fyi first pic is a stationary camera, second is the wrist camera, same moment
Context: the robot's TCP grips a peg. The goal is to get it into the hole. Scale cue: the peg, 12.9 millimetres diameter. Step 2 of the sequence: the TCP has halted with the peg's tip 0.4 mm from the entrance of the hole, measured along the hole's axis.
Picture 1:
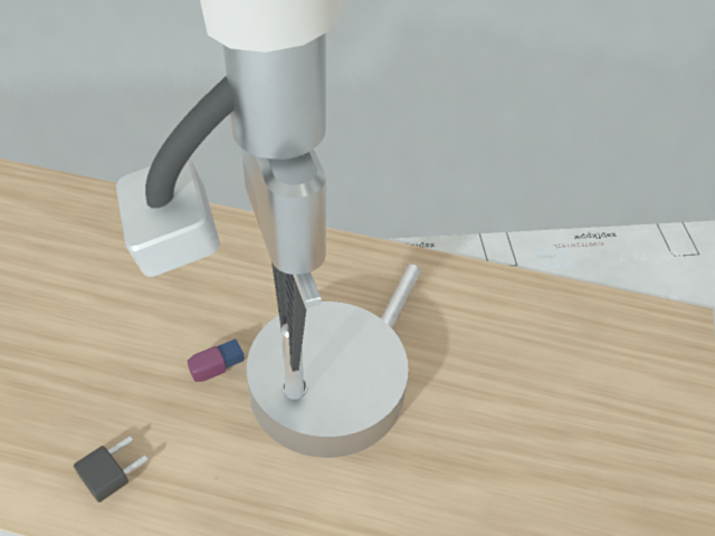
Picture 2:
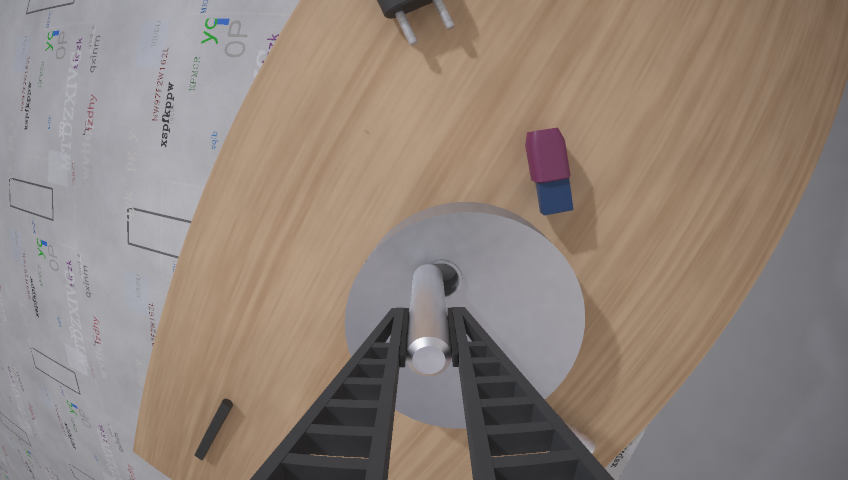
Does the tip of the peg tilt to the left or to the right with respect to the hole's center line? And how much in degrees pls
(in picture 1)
1 deg right
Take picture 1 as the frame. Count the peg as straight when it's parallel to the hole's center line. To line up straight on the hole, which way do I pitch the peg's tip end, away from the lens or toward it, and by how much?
Away from the lens, 3°
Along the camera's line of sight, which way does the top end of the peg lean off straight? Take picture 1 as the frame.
Away from the camera
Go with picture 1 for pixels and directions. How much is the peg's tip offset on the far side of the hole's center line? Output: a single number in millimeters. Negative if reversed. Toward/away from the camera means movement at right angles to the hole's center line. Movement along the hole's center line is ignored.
-6.2
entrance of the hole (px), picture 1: (294, 385)
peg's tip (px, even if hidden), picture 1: (294, 393)
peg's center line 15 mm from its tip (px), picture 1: (293, 380)
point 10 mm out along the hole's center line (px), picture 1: (294, 377)
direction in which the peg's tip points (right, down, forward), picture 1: [-0.03, 0.69, 0.73]
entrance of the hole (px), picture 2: (441, 280)
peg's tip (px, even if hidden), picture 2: (427, 277)
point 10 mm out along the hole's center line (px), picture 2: (441, 288)
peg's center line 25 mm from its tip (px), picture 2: (428, 298)
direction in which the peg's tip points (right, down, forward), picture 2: [0.00, -0.24, 0.97]
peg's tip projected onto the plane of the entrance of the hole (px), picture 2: (427, 276)
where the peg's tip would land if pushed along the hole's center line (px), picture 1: (294, 393)
